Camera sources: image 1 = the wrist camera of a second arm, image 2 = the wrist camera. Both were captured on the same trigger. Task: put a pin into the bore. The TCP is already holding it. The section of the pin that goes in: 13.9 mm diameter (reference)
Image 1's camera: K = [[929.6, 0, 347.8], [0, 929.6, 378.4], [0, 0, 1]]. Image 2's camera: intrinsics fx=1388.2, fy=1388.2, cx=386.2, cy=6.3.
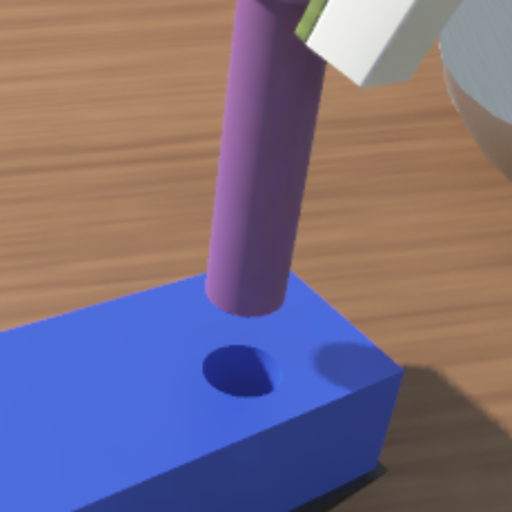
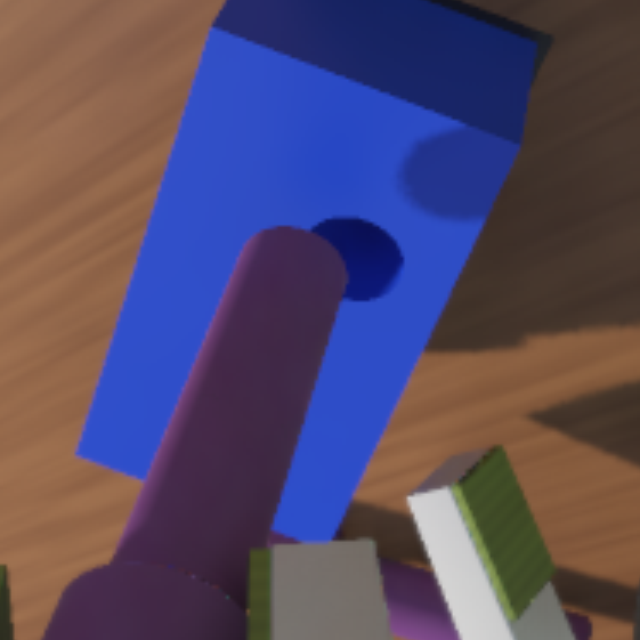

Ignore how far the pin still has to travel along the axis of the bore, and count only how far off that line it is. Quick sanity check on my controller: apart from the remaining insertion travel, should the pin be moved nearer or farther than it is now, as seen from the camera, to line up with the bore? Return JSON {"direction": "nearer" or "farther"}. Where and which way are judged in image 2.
{"direction": "farther"}

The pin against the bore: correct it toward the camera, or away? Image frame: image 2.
away

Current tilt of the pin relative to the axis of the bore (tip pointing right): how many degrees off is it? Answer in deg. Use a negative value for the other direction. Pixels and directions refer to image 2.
0

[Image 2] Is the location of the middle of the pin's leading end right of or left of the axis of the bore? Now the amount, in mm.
left, 6.8 mm

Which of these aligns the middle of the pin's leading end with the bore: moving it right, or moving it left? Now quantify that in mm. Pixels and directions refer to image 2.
right, 6.8 mm
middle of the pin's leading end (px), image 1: (245, 296)
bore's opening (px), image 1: (242, 370)
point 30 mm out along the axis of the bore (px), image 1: (264, 223)
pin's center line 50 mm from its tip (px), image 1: (286, 8)
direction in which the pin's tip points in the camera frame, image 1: [-0.19, 0.75, 0.63]
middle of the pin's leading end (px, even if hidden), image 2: (294, 266)
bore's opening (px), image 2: (352, 259)
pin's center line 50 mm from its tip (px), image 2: (174, 598)
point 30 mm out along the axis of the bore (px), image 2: (302, 422)
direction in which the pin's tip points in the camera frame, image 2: [0.17, -0.47, 0.87]
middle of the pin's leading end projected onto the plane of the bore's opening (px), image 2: (311, 218)
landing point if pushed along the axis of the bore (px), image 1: (238, 341)
